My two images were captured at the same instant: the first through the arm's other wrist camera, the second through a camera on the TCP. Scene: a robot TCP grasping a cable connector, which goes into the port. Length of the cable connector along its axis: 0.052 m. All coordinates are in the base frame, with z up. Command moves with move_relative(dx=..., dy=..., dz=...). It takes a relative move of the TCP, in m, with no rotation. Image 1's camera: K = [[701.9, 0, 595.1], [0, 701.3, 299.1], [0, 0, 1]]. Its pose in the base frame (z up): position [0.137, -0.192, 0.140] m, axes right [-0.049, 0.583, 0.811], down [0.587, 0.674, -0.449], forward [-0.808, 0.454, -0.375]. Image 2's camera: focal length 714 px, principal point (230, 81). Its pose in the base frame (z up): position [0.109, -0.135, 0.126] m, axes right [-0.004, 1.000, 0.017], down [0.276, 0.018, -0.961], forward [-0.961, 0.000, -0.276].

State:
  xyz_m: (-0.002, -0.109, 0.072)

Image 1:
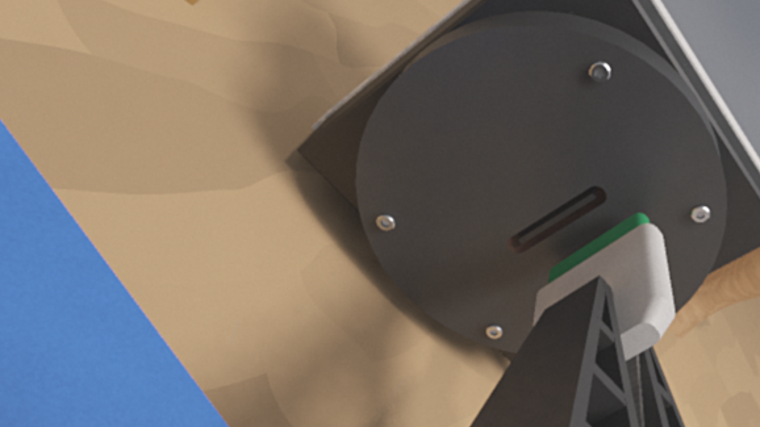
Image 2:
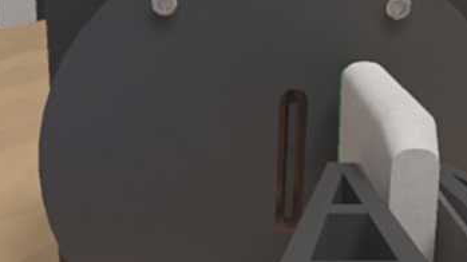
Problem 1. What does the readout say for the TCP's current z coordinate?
0.072 m
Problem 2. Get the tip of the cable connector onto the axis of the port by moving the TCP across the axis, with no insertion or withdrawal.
move_relative(dx=0.000, dy=-0.012, dz=-0.007)
